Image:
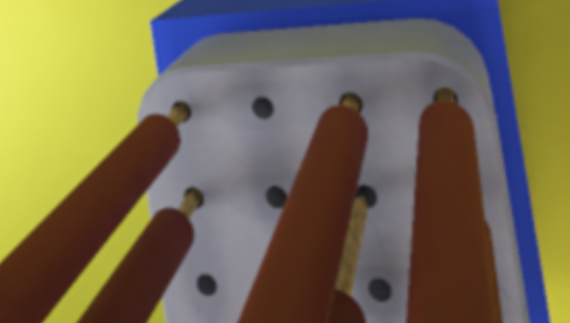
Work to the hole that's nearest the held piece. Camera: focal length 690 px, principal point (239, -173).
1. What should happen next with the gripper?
It's lined up and straight, so slide it straight in.
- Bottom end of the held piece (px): (362, 195)
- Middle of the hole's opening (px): (365, 196)
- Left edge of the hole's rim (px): (353, 192)
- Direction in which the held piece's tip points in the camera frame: [0.29, -0.01, 0.96]
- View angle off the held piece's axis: 29°
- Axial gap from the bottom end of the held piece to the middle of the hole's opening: 0.02 cm
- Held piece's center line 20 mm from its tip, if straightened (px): (347, 271)
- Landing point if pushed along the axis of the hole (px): (362, 194)
